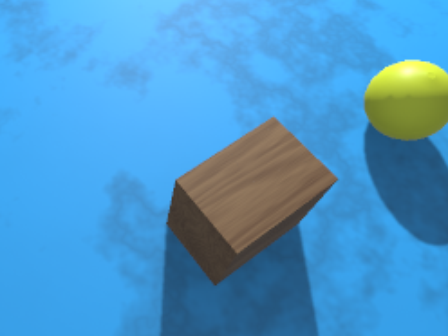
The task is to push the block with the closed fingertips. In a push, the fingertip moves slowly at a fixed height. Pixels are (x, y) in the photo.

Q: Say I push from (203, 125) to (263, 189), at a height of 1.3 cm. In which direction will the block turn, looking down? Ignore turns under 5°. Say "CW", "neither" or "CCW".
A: CW
